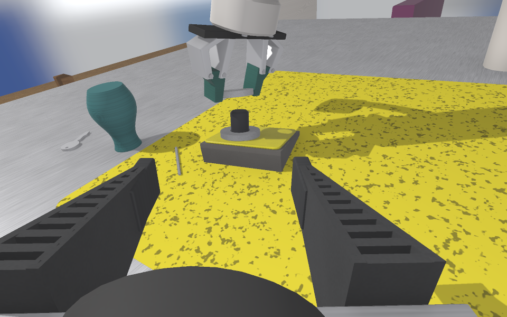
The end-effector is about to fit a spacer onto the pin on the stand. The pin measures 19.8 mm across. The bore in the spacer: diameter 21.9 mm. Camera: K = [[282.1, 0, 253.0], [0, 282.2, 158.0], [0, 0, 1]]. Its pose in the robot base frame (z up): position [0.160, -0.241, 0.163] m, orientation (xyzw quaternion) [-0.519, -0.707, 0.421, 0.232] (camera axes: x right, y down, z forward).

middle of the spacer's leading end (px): [233, 96]
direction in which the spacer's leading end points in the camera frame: [0.08, 0.96, 0.28]
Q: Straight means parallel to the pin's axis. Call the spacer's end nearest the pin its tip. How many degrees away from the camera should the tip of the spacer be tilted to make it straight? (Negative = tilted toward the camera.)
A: 4.1°
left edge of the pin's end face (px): [231, 110]
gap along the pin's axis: 14.6 mm
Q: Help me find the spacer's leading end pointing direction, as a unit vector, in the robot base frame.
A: [0.27, 0.08, -0.96]
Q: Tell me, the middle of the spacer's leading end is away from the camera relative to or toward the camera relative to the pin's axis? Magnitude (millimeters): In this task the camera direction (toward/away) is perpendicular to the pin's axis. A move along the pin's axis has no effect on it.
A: Hard to tell from this view: probably between 7.0 mm toward and 17.0 mm away. A closer look or another angle would help.
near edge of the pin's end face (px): [239, 111]
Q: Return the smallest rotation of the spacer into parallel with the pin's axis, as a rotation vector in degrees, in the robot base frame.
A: [-4, 2, -1]
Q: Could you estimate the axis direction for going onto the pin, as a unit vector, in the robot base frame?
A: [0.23, 0.00, -0.97]
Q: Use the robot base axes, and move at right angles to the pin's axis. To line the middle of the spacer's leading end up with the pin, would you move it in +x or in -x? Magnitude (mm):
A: Hard to tell from this view: probably between 7.0 mm -x and 4.0 mm +x. I'd look again from closer, or from another side.
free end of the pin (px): [239, 110]
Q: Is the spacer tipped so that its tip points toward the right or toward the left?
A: Its tip points toward the right.
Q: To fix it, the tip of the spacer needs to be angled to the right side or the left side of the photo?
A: It needs to be angled to the left side.
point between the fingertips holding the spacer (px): [233, 95]
